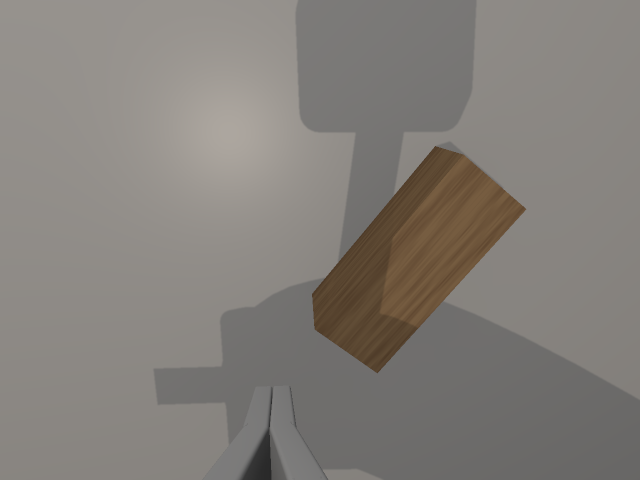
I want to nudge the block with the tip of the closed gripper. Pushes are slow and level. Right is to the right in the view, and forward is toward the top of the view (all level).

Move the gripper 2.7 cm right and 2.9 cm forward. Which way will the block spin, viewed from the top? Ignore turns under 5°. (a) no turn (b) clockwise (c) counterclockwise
a
